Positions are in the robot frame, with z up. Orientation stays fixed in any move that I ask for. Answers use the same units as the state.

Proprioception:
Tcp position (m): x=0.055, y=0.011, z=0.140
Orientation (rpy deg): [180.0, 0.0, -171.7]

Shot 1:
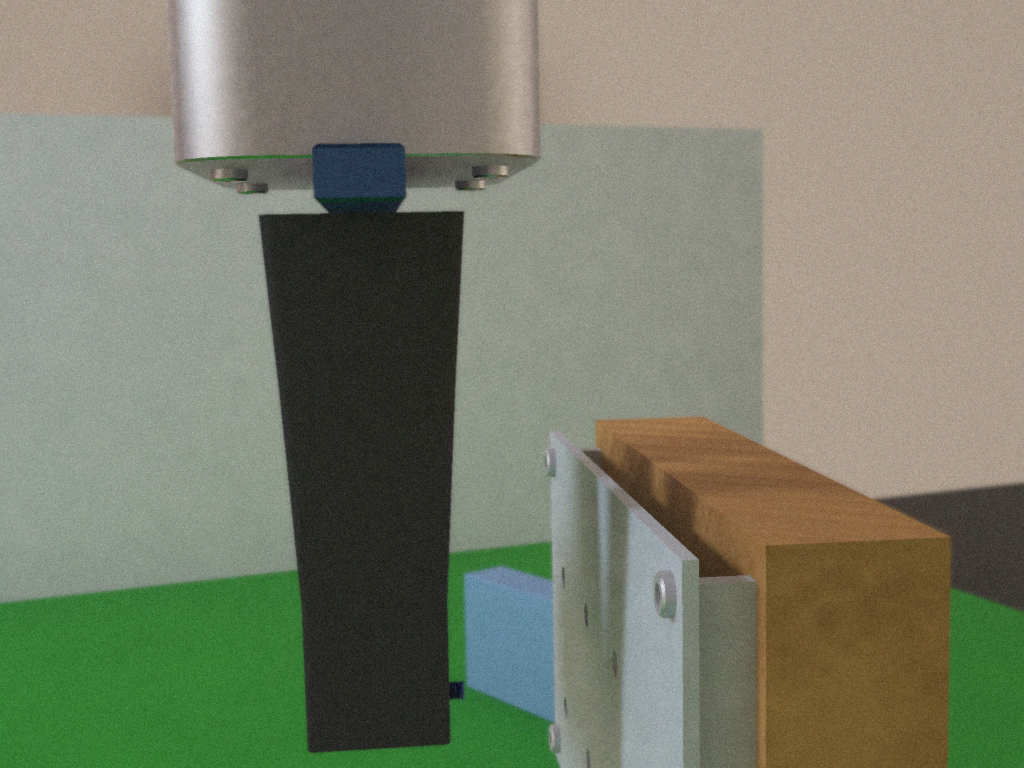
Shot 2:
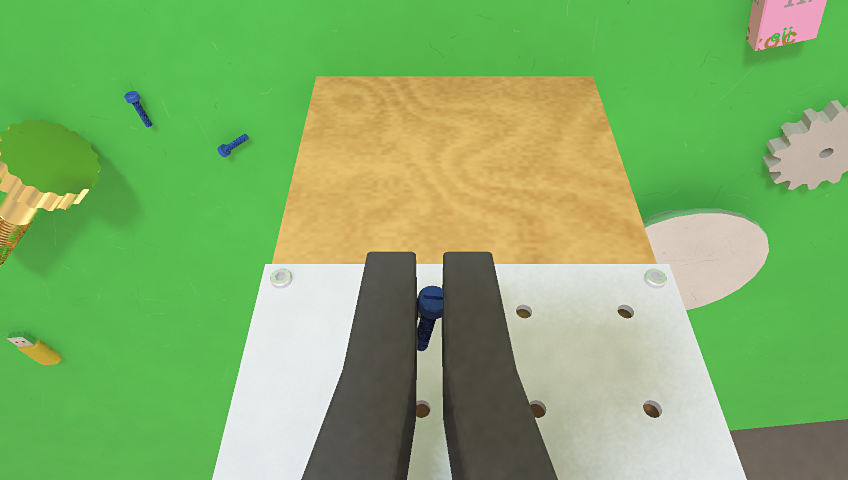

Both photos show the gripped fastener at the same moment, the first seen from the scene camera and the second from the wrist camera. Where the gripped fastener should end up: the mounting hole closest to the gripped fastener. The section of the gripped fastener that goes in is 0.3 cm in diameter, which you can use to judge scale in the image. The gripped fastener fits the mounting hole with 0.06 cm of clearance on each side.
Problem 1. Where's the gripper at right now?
x=0.055, y=0.011, z=0.140
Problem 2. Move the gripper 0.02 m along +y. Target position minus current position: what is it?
x=0.000, y=0.020, z=0.000
